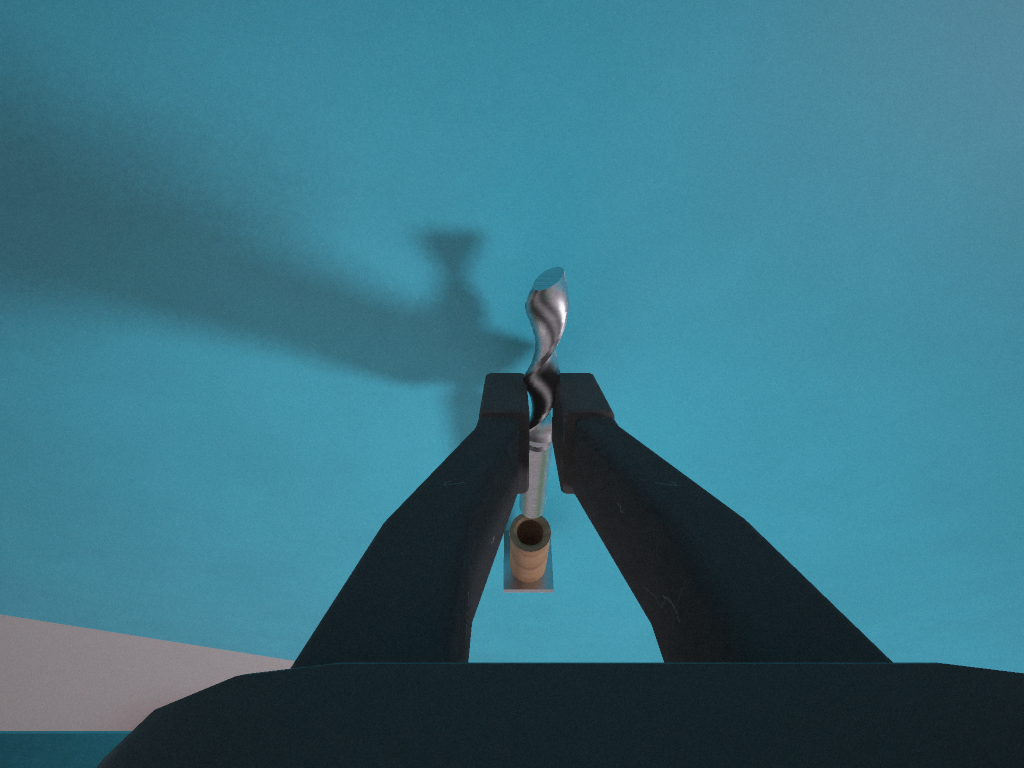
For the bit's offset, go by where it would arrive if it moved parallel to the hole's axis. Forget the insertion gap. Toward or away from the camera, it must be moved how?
Away from the camera
